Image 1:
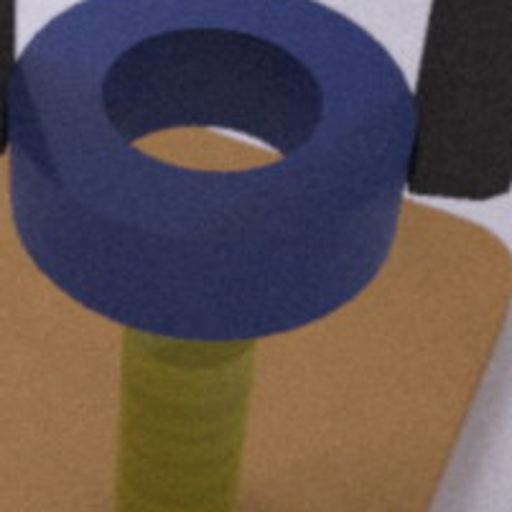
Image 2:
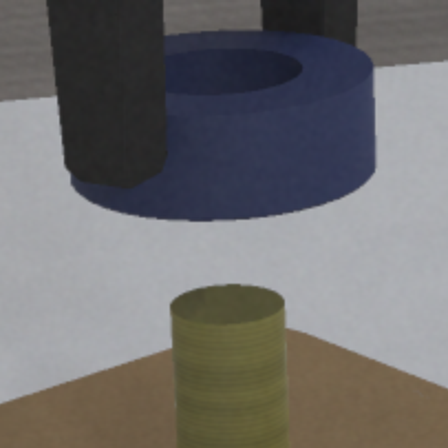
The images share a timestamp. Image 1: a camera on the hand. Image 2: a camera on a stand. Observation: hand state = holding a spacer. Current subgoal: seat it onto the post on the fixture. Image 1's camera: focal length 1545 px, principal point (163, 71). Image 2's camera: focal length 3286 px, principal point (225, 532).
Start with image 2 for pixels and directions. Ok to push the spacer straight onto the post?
Yes. It's lined up and straight, so push it straight on.
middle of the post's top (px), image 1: (192, 315)
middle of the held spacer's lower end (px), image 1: (203, 196)
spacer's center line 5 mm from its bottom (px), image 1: (208, 141)
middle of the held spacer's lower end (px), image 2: (223, 173)
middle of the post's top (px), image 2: (227, 304)
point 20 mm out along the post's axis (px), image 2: (218, 80)
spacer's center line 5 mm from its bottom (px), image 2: (220, 116)
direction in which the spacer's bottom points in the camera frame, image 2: [0.05, 0.92, 0.40]
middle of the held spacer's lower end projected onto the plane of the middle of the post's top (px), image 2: (228, 304)
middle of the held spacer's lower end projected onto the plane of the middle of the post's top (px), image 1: (192, 314)
